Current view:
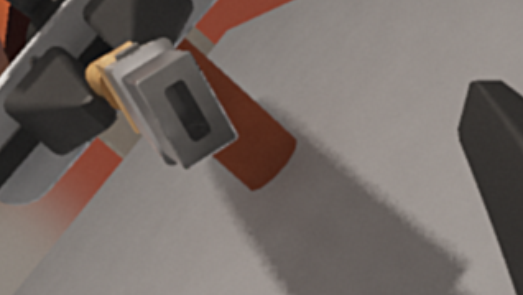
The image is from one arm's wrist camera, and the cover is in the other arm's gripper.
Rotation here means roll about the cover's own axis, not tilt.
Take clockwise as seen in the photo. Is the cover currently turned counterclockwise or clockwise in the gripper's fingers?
clockwise
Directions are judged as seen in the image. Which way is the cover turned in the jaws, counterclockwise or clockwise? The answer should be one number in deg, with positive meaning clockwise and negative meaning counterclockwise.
18
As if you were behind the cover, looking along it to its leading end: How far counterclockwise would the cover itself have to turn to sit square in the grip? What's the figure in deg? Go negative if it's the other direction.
-18
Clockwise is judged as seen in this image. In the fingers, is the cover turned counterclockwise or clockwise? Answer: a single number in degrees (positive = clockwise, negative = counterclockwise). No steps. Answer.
18
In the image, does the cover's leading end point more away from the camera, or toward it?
toward
